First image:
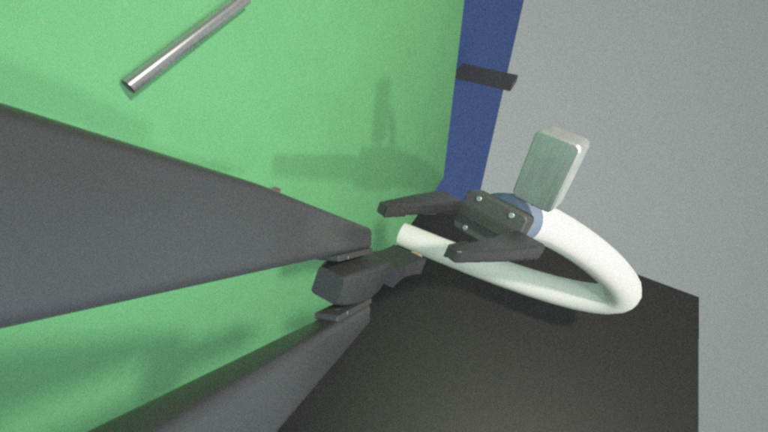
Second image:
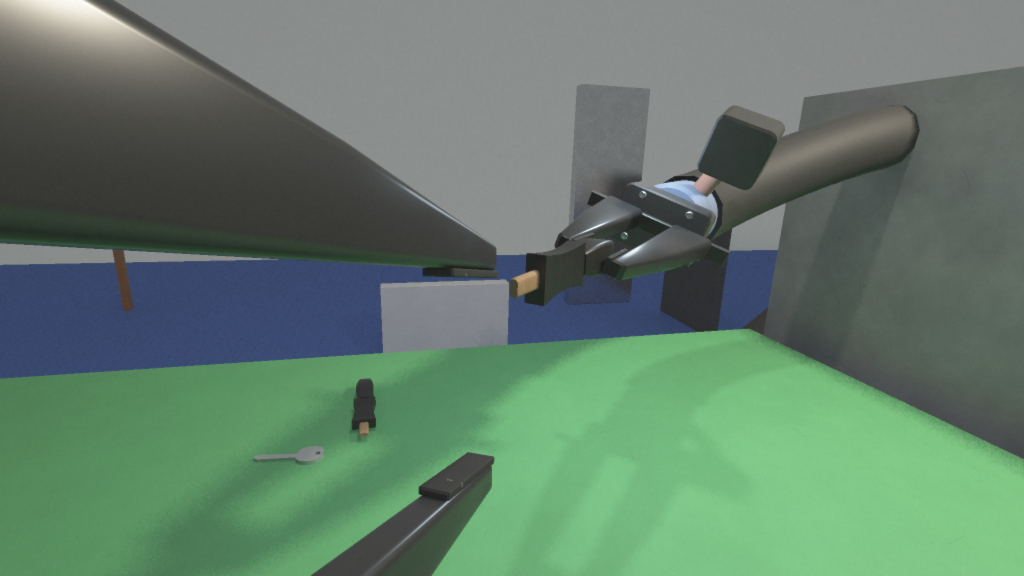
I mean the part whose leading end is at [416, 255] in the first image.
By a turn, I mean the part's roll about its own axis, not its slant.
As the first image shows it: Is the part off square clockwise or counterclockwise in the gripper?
clockwise
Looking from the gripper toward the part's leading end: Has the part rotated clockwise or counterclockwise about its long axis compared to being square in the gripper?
clockwise
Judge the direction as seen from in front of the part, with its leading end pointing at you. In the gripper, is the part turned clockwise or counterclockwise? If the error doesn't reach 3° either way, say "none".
counterclockwise
